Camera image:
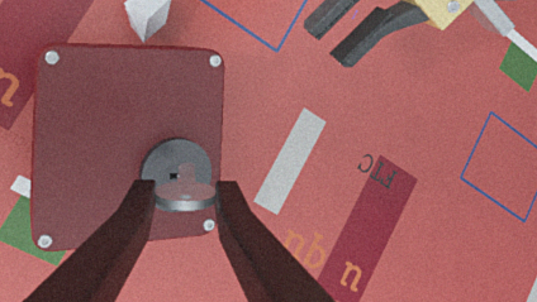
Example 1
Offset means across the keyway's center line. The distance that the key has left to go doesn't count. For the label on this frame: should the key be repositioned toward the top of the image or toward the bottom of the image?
Bottom
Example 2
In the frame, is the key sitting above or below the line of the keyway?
Above
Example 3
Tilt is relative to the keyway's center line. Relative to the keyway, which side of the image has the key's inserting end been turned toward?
Right
